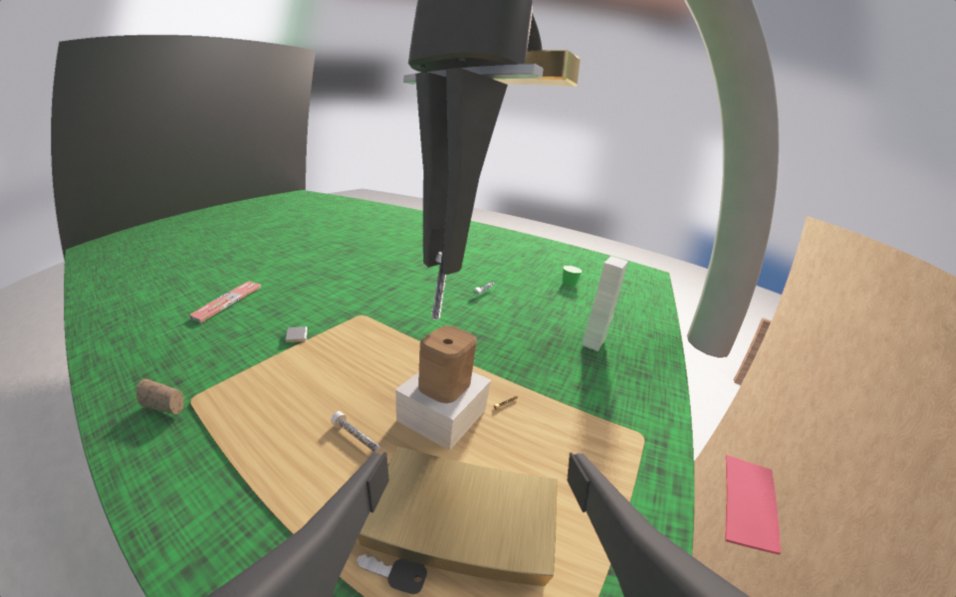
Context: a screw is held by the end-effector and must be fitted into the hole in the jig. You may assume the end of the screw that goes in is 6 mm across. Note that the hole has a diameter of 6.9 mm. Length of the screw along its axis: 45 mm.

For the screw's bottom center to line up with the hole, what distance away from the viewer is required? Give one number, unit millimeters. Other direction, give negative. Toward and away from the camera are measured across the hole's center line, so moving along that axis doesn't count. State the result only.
-17.6

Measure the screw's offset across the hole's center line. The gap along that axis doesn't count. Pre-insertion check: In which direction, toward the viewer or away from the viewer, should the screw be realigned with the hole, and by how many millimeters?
Toward the viewer, 17.6 mm

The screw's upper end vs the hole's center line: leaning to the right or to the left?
Right

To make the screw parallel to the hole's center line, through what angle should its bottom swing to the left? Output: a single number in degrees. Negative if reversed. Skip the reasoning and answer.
-4.0

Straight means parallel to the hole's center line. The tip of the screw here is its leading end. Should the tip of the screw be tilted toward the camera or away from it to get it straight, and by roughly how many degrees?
Away from the camera, 9.1°

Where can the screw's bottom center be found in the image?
[435, 318]

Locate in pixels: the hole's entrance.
[448, 341]

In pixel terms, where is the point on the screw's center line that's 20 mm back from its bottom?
[439, 290]

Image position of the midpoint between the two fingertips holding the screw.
[441, 268]

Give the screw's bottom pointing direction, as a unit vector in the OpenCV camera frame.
[-0.18, 0.95, 0.26]

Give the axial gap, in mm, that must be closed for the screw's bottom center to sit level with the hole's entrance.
7.1 mm

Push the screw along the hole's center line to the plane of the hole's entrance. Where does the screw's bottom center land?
[434, 327]

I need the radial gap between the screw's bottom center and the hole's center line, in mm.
20.2 mm

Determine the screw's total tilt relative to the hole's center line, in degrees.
9.9 degrees
